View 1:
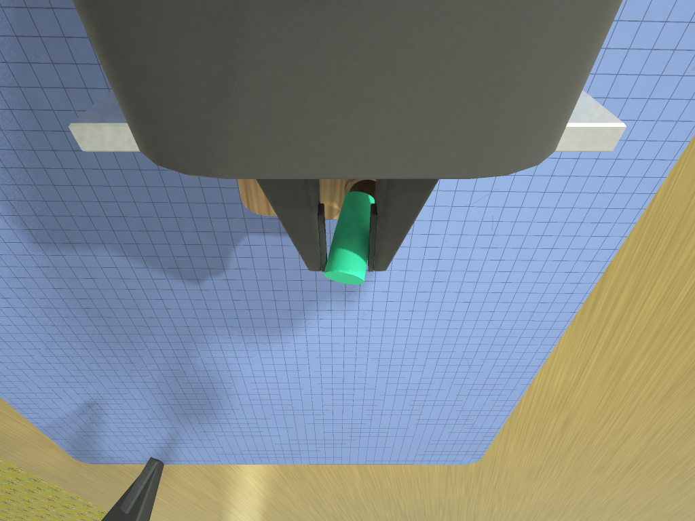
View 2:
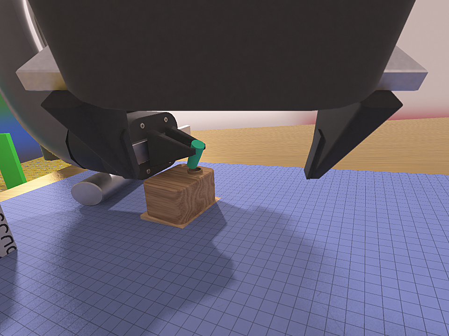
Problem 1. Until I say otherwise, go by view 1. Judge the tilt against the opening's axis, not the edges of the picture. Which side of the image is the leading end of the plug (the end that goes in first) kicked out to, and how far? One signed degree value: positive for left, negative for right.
-12.7°
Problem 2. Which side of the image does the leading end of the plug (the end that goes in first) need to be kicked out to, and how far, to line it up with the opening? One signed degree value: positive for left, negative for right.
12.7°
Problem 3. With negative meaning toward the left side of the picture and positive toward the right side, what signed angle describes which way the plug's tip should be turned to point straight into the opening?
-12.7°
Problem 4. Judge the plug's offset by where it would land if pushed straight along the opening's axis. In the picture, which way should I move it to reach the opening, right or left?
right
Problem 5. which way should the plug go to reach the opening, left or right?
right
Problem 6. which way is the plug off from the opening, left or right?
left
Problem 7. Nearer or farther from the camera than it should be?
nearer
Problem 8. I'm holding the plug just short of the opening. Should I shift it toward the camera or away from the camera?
I should shift it away from the camera.
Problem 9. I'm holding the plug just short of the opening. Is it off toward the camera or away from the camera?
It's off toward the camera.
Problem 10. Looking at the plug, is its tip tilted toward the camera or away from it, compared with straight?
toward
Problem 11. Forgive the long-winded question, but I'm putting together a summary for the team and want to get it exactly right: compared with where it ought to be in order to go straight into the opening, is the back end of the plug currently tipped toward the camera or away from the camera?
Away
